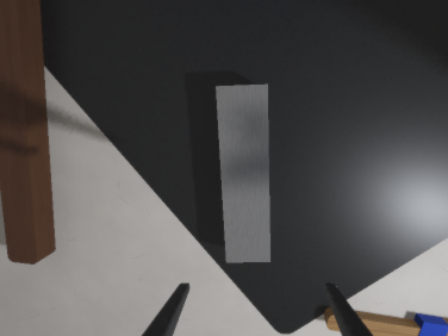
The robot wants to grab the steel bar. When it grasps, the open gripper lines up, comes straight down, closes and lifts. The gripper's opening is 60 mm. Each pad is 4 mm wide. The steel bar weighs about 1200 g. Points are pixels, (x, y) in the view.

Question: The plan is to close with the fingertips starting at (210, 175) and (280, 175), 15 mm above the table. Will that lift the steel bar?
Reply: Yes
